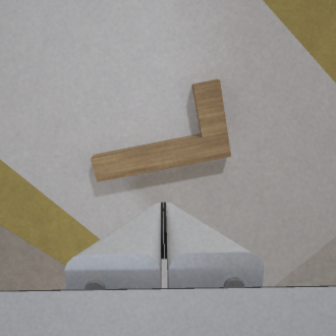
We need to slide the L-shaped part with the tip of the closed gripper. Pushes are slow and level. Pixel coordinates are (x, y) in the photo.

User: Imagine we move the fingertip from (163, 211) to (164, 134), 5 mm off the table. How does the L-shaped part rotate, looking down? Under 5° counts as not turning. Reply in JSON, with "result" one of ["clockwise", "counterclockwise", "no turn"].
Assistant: {"result": "clockwise"}
